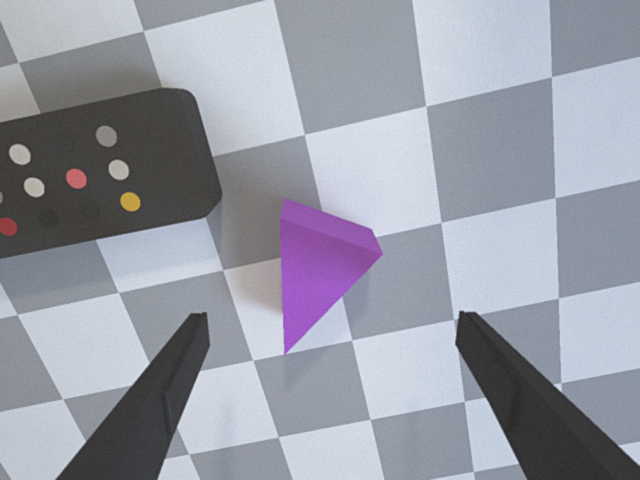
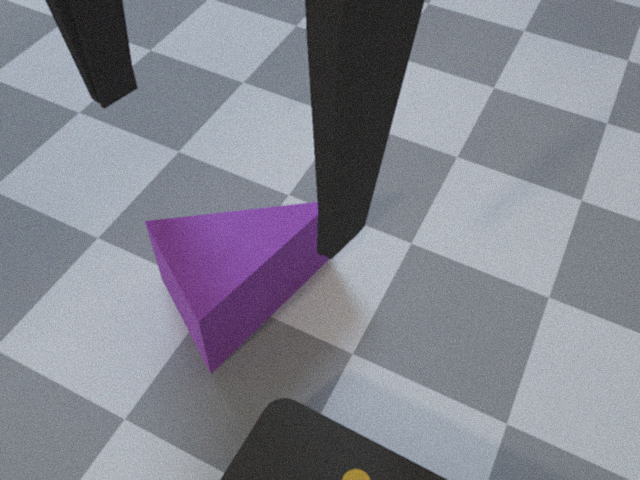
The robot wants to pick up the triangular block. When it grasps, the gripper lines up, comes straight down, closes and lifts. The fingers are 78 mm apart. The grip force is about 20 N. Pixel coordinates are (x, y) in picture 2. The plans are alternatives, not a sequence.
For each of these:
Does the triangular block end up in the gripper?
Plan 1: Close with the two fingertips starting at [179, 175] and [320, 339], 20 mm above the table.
Yes.
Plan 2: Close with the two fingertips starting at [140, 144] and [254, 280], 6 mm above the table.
No.
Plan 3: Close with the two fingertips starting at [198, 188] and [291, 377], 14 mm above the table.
Yes.
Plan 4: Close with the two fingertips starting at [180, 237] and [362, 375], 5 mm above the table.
Yes.
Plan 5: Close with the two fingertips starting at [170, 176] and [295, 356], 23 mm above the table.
Yes.
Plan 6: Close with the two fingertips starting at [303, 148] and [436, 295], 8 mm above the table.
No.
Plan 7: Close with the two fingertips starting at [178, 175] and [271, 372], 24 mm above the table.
Yes.
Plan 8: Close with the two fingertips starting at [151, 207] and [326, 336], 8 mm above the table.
Yes.
